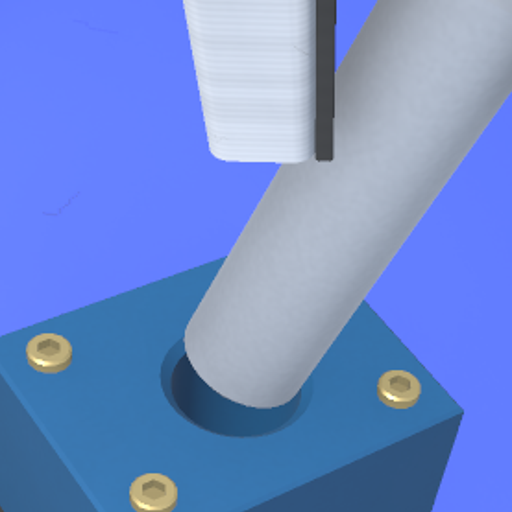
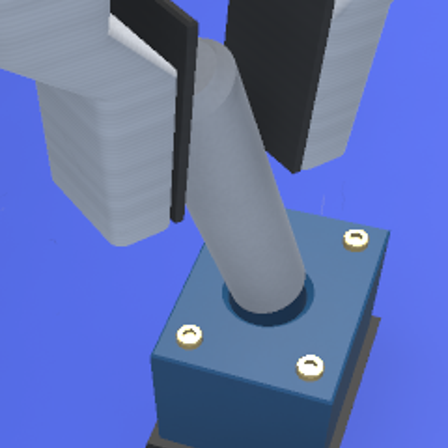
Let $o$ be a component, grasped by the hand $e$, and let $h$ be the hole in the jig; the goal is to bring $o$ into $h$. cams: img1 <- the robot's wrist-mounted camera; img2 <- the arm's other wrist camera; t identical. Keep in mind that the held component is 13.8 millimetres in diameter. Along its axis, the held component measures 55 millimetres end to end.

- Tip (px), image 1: [236, 368]
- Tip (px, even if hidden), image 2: [269, 284]
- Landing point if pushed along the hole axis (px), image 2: [269, 290]
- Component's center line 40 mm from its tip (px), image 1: [418, 86]
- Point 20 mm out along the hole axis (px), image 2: [273, 209]
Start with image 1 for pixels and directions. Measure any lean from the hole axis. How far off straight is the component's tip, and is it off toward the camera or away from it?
2°, toward the camera
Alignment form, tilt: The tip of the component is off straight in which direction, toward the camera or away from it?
The tip is off straight by 2° toward the camera.
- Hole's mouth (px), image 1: [237, 379]
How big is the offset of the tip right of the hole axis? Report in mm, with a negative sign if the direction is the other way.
-0.3
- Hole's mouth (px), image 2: [267, 291]
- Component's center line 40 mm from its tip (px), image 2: [211, 146]
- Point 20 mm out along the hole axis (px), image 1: [254, 241]
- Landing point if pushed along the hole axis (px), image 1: [235, 379]
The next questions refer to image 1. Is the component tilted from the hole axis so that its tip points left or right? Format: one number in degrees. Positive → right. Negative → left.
-19
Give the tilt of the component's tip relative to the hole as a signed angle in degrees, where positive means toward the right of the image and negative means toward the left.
-19°
